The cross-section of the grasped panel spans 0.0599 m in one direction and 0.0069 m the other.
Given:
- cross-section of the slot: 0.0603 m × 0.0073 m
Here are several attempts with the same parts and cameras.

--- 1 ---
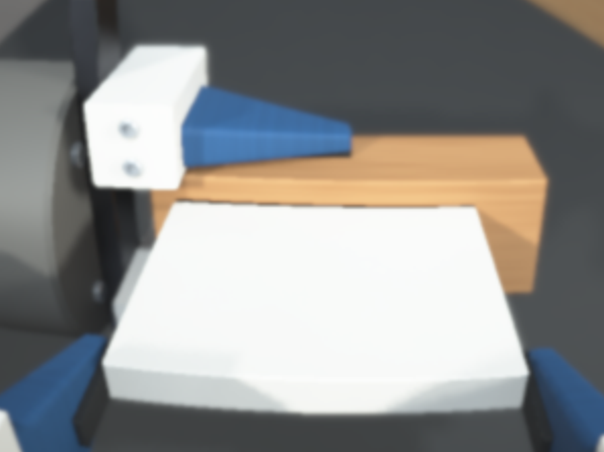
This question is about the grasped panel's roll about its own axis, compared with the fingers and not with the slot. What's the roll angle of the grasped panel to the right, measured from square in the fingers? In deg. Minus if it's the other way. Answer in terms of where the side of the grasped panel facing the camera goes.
0
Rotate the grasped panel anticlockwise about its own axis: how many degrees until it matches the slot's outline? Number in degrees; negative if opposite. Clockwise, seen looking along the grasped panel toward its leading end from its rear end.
0

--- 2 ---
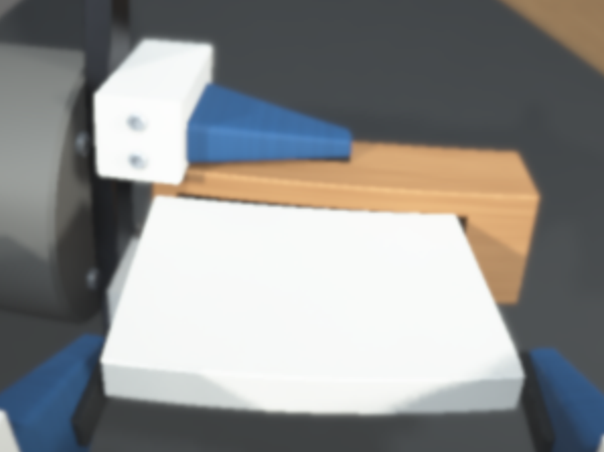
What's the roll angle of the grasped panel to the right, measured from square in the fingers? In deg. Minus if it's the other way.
5
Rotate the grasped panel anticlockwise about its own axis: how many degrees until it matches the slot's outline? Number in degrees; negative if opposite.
1

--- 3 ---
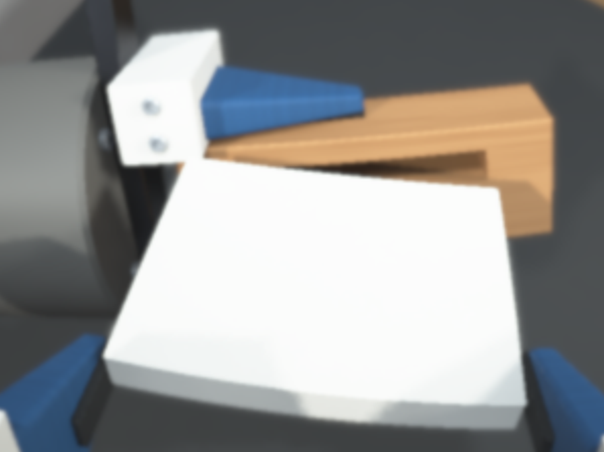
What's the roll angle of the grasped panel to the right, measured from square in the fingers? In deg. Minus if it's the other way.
3
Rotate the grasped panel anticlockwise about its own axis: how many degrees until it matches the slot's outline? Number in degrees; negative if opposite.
10

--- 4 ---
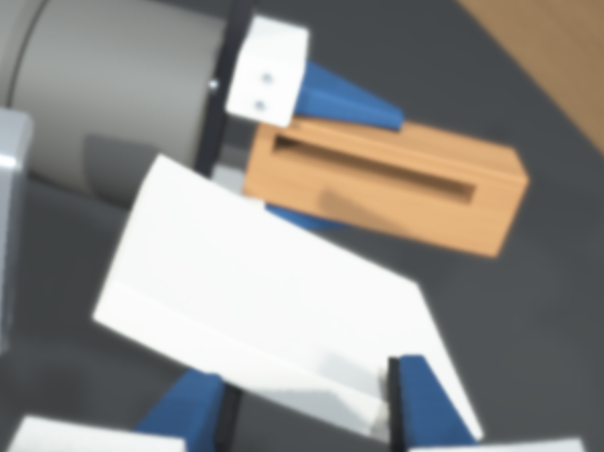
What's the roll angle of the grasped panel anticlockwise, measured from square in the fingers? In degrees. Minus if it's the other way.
-31
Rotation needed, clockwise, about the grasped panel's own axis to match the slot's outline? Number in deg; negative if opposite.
-16
